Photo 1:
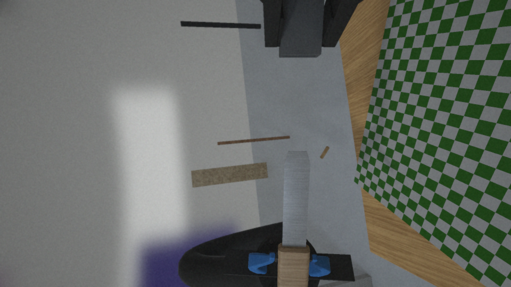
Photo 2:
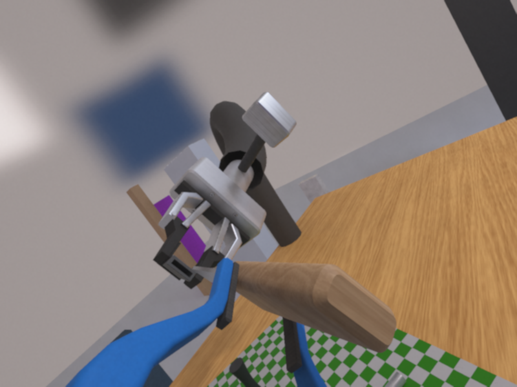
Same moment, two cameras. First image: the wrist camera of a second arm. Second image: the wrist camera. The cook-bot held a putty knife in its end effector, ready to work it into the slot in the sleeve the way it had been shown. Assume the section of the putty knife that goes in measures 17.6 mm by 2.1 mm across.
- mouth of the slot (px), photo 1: x=299, y=56
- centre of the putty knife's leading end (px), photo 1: x=297, y=151
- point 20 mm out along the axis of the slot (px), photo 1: x=298, y=89
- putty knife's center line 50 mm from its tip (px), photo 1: x=295, y=217
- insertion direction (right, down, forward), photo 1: [0.00, -0.98, -0.21]
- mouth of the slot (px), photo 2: x=182, y=268
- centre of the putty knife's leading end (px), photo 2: x=201, y=274
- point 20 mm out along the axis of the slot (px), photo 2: x=187, y=269
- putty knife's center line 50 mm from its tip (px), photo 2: x=229, y=280
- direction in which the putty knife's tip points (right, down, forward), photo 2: [-0.44, 0.21, 0.87]
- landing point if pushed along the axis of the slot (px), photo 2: x=182, y=270
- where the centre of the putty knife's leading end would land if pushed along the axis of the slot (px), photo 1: x=301, y=56
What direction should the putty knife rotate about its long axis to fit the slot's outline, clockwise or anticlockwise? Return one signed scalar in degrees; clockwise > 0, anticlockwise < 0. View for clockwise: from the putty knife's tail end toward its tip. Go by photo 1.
4.4
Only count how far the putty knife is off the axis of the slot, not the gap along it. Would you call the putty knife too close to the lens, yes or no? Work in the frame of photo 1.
No
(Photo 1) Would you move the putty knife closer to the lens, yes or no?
Yes
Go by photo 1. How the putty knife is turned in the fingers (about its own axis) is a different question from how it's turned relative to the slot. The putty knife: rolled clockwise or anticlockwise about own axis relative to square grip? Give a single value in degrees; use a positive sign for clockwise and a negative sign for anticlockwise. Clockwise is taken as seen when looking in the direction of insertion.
0.0
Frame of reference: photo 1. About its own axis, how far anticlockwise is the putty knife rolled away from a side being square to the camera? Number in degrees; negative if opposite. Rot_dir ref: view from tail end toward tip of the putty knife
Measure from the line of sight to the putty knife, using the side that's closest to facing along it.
-7.1
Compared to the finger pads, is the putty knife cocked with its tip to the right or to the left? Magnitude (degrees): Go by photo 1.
0.0°
